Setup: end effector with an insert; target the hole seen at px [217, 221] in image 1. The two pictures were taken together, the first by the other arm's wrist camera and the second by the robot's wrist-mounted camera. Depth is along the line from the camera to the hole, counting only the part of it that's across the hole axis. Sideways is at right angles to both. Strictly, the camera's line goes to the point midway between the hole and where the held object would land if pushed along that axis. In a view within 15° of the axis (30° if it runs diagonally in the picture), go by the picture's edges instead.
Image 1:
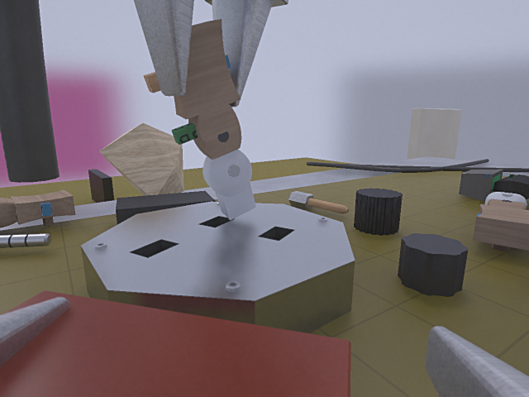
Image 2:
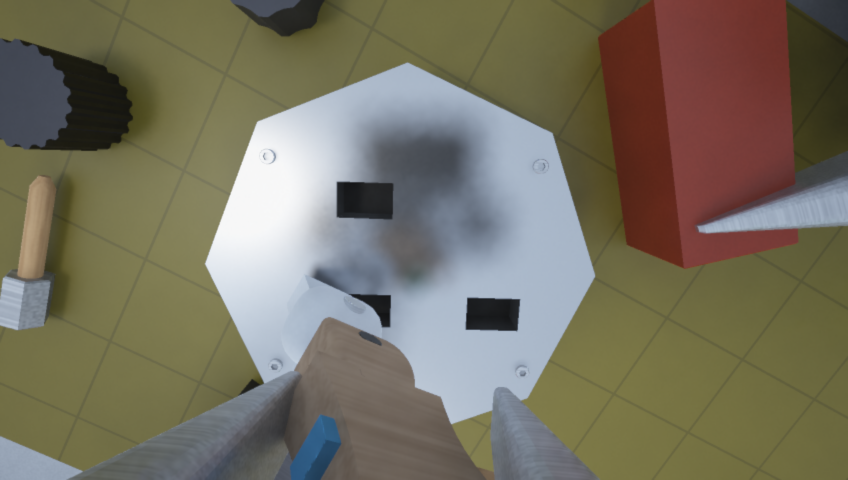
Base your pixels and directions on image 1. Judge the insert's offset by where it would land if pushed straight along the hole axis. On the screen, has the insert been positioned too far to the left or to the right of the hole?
It has been positioned too far to the right.

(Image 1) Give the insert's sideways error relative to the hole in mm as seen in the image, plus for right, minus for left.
+10.6 mm

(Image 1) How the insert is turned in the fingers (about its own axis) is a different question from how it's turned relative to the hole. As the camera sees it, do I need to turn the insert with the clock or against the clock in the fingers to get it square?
against

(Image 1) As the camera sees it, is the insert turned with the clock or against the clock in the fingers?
with

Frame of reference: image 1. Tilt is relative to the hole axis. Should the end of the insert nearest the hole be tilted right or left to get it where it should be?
left

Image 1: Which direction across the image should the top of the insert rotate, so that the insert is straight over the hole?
Right

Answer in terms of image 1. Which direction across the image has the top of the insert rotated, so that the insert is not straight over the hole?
Left

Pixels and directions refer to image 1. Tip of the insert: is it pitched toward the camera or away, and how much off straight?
Away, 16°

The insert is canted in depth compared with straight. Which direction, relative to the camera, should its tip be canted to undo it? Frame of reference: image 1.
Toward the camera

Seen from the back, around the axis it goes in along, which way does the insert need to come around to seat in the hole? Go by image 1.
Counterclockwise

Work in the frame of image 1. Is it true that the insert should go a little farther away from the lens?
No

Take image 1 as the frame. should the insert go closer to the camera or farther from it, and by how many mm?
closer to the camera, 7.0 mm
